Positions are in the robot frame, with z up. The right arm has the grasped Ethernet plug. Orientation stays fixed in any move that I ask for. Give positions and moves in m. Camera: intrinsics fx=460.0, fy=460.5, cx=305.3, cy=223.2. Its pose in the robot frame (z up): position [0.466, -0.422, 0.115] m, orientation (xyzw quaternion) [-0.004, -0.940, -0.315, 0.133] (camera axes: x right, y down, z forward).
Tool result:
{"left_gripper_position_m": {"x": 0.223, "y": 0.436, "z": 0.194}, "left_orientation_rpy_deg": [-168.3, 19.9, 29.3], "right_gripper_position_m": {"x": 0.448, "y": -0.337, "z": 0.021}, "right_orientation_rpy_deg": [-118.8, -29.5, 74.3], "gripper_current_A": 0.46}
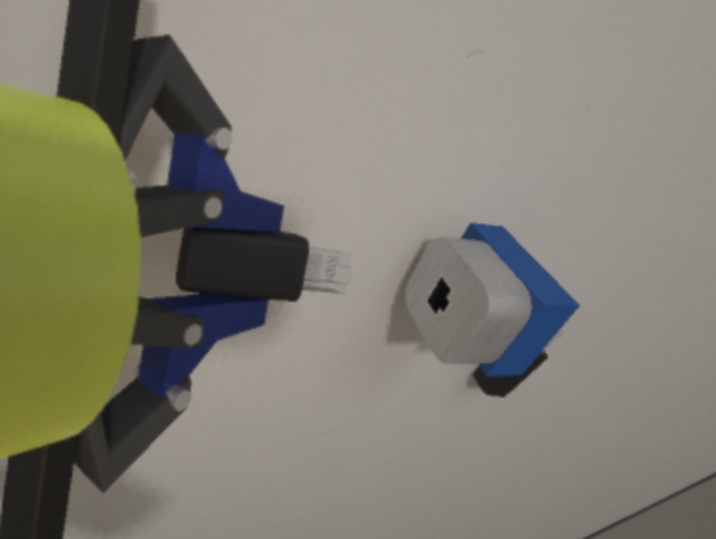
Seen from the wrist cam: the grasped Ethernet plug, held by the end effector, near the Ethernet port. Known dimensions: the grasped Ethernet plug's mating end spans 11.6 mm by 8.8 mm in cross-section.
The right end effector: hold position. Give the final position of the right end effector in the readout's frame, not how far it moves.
{"x": 0.448, "y": -0.337, "z": 0.021}
